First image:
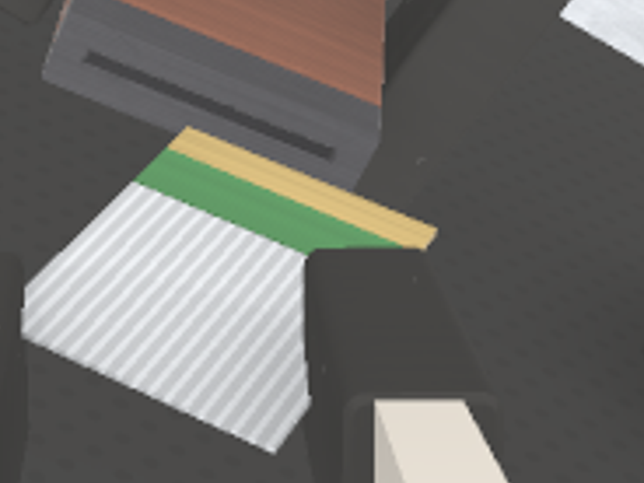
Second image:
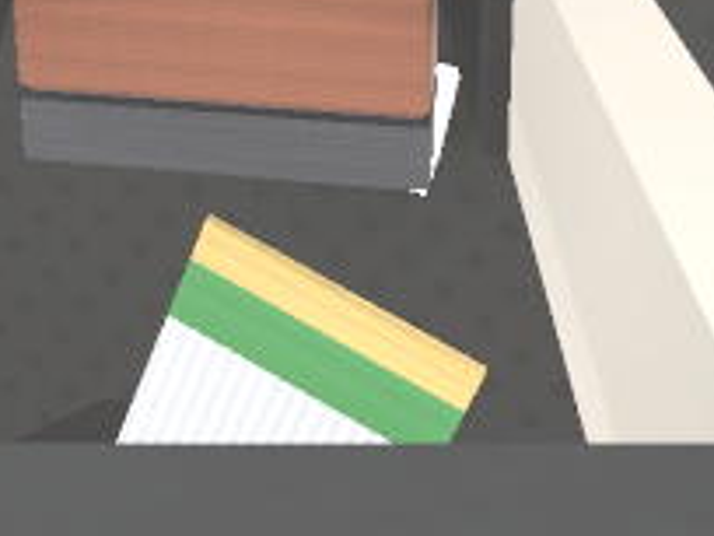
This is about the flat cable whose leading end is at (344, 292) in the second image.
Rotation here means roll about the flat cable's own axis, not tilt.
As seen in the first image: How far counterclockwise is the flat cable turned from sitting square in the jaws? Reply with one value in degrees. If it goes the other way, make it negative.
-11

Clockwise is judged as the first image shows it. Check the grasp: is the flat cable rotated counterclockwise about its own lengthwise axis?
no
